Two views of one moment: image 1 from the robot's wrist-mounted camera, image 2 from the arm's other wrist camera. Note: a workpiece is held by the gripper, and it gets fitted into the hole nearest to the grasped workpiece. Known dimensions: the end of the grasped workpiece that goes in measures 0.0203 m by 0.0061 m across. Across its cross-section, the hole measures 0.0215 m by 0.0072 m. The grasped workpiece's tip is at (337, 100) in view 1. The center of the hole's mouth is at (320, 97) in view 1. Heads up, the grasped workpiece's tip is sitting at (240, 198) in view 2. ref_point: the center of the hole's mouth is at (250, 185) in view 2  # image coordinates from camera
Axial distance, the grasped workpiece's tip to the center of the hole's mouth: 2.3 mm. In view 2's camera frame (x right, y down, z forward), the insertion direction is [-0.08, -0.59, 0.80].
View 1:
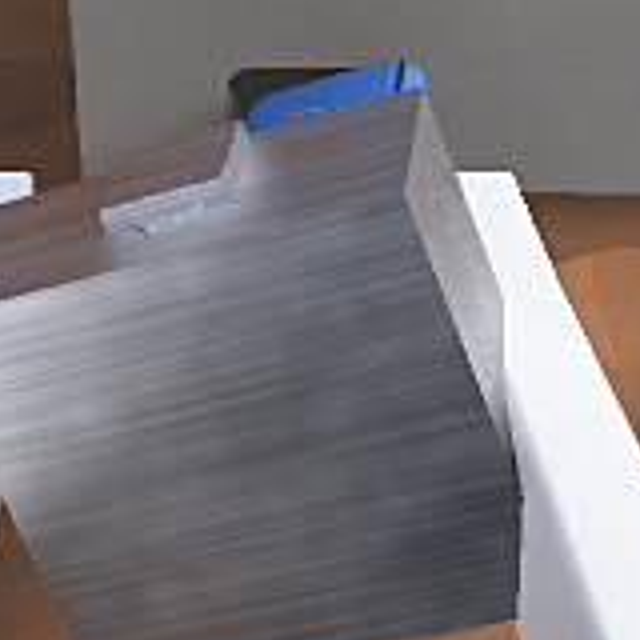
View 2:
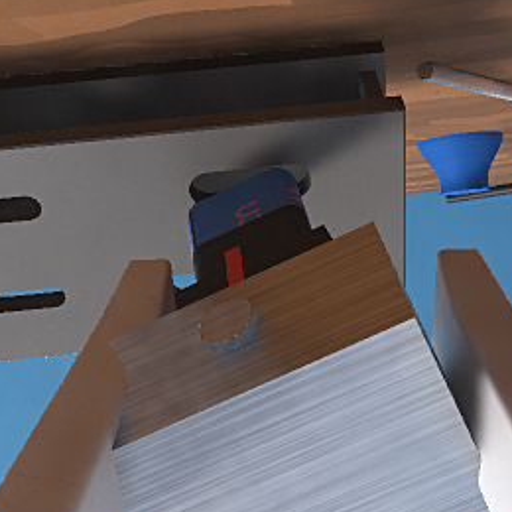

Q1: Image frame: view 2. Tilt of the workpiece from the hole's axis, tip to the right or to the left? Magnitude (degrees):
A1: 5.4° left
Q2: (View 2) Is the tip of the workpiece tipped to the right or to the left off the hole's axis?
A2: Left
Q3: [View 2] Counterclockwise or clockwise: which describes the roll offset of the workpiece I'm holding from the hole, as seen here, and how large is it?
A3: Counterclockwise, 19.3°.
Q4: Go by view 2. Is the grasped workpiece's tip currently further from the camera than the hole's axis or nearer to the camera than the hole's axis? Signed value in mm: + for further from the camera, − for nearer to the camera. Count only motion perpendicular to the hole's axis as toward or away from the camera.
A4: 0.9
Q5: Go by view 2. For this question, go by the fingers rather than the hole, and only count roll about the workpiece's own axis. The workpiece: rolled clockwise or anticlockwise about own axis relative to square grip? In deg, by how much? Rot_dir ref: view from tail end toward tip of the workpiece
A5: 21.3° anticlockwise
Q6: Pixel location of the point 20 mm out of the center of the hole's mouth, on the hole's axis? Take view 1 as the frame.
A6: (314, 184)
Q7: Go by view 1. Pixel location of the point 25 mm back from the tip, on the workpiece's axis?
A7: (308, 212)
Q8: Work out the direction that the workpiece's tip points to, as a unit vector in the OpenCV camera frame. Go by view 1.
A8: [0.16, -0.35, 0.92]
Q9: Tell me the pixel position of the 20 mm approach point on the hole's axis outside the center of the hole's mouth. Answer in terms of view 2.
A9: (255, 253)
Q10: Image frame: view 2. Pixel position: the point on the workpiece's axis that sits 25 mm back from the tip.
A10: (261, 285)
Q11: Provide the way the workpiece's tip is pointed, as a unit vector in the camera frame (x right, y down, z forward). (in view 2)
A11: [-0.17, -0.58, 0.80]
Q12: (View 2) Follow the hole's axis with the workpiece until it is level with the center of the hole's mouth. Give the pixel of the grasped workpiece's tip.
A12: (239, 190)
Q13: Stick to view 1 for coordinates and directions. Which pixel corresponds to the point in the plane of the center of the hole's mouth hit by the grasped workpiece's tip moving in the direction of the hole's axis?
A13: (338, 90)
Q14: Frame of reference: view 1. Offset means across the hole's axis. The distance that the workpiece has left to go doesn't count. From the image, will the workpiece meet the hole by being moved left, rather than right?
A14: Yes
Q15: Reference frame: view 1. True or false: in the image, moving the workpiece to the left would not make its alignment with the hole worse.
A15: True
